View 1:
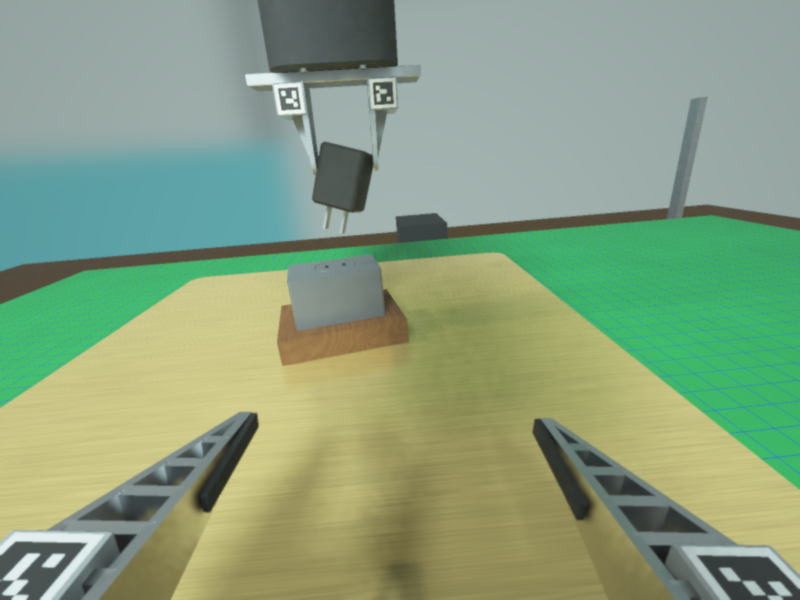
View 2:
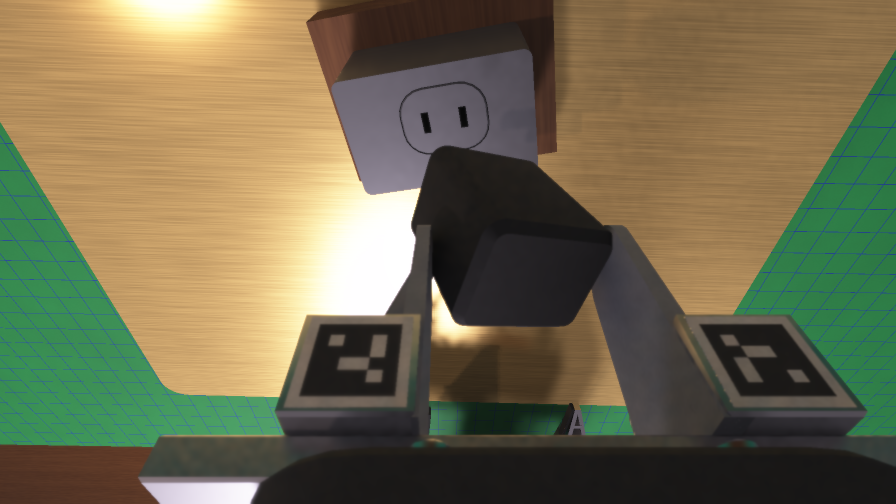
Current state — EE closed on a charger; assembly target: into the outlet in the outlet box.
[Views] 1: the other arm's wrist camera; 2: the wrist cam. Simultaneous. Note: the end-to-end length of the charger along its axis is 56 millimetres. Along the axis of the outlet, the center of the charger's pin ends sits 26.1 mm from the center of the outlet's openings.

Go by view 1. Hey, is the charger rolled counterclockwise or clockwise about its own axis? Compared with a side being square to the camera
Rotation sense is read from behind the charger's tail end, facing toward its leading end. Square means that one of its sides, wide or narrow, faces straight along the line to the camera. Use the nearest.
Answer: clockwise
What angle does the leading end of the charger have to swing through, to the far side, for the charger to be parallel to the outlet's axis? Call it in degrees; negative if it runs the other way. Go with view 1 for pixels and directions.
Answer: 0.7
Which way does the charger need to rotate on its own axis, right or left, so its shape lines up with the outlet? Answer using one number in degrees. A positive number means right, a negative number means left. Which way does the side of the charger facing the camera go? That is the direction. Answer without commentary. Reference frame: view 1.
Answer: 27.9
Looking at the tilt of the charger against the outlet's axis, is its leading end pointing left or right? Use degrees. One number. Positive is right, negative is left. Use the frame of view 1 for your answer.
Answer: -18.4
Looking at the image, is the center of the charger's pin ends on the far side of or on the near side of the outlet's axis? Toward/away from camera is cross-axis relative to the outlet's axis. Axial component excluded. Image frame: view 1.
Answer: near side
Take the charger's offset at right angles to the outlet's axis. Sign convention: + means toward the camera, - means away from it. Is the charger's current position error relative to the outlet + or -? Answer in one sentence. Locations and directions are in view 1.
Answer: The error is +.
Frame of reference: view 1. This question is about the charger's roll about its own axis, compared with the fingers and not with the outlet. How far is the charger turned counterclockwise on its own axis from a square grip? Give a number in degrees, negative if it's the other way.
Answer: -17.7
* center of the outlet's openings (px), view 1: x=335, y=265
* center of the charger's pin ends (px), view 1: x=333, y=231
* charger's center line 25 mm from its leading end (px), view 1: x=340, y=195
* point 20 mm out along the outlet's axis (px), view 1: x=331, y=238
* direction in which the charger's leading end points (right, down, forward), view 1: [-0.24, 0.93, 0.29]
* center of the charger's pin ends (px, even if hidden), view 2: x=453, y=169
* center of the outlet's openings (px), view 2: x=444, y=120
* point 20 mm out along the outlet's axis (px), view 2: x=443, y=146
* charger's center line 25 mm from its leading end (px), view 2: x=483, y=210
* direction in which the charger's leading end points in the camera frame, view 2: [-0.30, -0.56, 0.77]
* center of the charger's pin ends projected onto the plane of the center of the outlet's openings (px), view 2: x=453, y=132
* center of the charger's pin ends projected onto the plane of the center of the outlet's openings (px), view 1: x=338, y=266
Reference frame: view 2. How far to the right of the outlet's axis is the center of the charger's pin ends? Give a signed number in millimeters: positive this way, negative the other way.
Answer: 3
